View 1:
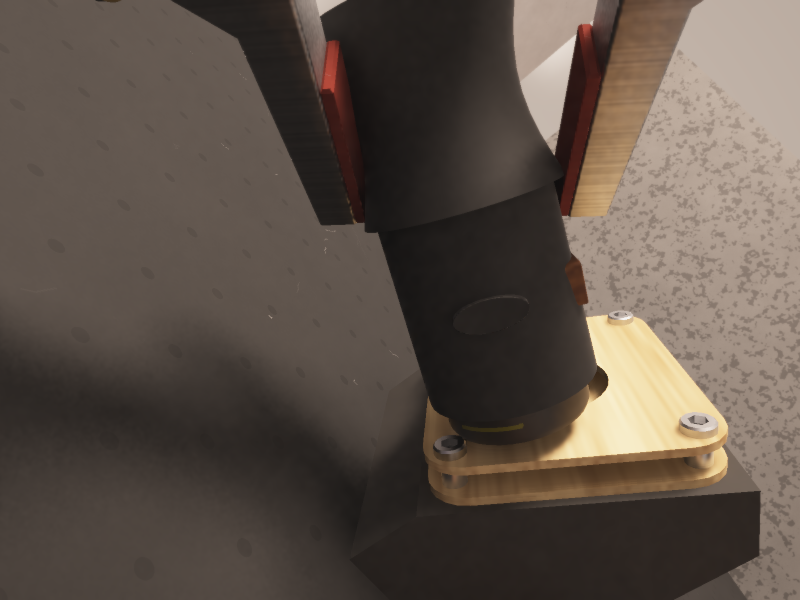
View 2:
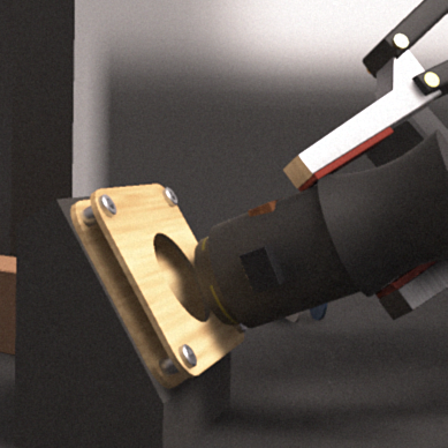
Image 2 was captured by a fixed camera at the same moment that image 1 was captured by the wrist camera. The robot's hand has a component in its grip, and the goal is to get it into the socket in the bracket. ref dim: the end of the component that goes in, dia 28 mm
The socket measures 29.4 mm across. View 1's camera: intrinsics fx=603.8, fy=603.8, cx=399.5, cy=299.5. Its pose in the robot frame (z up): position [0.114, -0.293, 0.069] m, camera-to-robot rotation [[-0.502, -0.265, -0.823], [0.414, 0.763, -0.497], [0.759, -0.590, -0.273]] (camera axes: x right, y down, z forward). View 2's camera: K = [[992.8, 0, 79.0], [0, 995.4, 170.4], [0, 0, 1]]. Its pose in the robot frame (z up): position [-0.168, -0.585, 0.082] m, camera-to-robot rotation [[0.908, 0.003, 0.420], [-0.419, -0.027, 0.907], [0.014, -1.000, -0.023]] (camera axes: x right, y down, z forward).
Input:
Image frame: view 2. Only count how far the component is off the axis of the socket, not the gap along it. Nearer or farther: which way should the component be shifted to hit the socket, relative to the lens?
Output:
Nearer

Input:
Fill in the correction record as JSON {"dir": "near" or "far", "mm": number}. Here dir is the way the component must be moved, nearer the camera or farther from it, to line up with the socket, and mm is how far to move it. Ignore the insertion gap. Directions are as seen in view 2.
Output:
{"dir": "near", "mm": 17}
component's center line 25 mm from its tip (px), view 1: (487, 291)
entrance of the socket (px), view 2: (182, 276)

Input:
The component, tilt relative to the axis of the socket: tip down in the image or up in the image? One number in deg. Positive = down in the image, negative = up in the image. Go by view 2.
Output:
-8
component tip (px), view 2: (215, 283)
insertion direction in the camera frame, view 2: [-0.80, 0.50, 0.34]
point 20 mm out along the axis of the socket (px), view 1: (531, 297)

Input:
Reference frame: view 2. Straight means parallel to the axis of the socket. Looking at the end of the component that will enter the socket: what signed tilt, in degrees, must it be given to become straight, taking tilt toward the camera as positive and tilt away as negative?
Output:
4°

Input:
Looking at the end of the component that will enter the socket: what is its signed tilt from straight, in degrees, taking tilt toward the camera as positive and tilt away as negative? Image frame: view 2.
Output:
-4°
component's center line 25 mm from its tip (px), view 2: (290, 255)
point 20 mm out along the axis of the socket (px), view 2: (240, 244)
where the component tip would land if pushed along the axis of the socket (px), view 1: (520, 422)
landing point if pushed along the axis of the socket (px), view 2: (207, 287)
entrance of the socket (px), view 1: (539, 381)
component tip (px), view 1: (519, 409)

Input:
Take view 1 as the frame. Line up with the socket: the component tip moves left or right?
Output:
right

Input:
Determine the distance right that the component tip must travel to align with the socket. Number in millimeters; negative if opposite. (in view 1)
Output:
5

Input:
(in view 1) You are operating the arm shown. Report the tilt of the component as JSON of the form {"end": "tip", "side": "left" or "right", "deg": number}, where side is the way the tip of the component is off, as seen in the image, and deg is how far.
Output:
{"end": "tip", "side": "right", "deg": 8}
